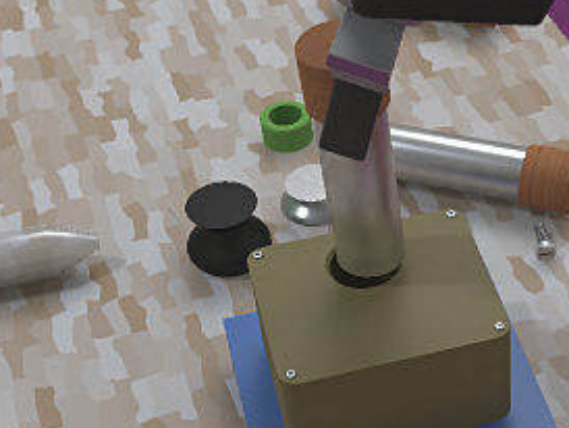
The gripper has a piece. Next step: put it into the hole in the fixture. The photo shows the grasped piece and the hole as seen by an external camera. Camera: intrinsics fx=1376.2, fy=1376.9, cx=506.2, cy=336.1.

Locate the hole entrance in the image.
(363, 261)
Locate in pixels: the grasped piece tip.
(371, 253)
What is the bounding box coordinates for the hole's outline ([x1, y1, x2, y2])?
[329, 238, 397, 285]
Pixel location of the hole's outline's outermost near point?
(366, 285)
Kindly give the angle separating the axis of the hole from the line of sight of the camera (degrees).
47
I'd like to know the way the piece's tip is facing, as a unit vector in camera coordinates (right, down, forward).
[0.04, 0.69, 0.72]
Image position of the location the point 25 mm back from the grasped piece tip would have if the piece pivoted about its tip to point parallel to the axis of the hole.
(367, 211)
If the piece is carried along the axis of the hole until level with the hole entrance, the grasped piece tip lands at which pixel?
(372, 262)
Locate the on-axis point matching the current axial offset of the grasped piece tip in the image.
(362, 252)
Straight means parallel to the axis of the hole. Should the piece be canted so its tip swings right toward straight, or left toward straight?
Left
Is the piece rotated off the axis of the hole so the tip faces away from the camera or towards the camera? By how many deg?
1° towards
